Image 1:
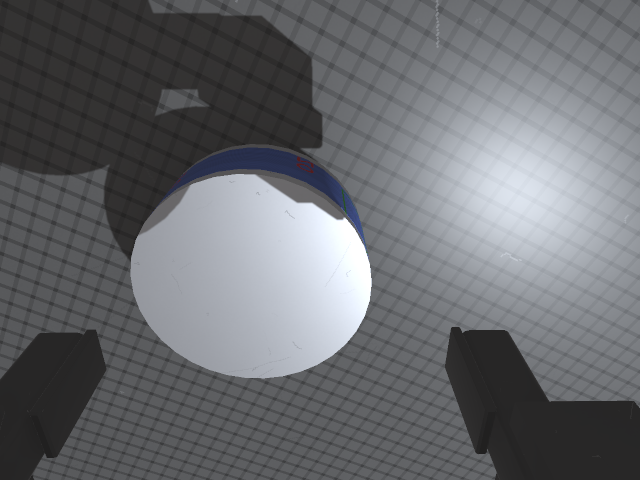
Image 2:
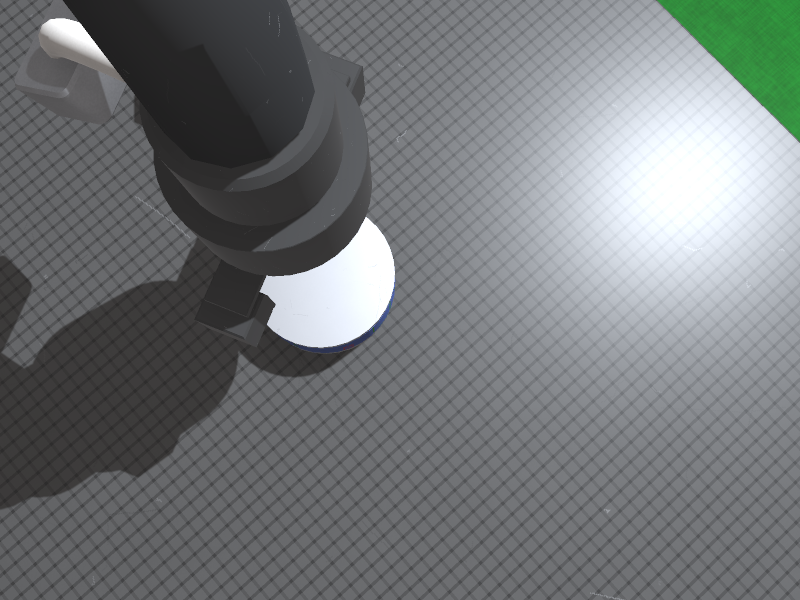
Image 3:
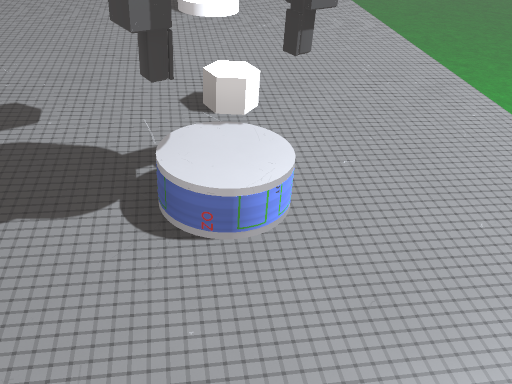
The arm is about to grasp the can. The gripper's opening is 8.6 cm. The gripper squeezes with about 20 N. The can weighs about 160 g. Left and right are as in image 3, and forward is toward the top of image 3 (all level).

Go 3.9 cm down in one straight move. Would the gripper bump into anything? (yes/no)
no
